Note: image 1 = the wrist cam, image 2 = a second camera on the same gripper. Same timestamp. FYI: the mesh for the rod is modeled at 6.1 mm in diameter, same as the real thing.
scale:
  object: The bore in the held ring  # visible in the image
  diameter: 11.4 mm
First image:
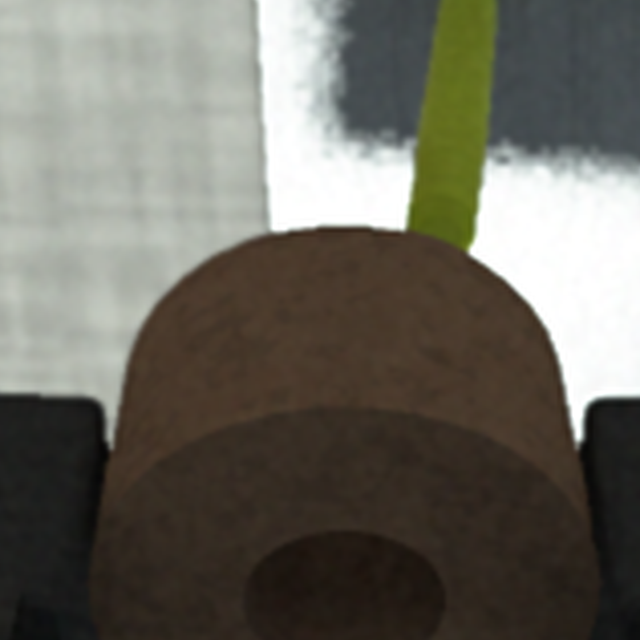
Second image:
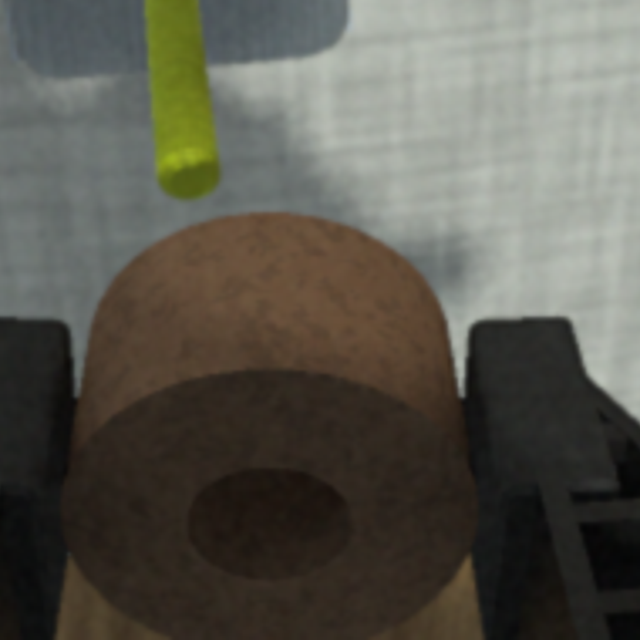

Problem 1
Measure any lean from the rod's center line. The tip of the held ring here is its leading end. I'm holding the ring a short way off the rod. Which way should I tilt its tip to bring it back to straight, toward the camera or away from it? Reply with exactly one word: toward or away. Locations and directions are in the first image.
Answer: away
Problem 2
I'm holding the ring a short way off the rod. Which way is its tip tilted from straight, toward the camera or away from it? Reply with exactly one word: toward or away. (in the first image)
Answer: toward
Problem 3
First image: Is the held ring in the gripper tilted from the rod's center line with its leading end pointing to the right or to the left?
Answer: left
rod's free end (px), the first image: (440, 236)
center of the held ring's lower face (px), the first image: (344, 405)
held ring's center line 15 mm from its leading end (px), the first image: (344, 554)
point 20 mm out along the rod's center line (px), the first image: (423, 367)
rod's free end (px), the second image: (189, 182)
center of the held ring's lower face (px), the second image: (269, 359)
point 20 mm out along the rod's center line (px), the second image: (204, 321)
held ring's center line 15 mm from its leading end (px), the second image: (269, 484)
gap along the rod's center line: 2.52 cm
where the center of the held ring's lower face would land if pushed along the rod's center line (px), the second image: (240, 179)
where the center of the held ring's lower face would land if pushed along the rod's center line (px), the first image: (378, 235)
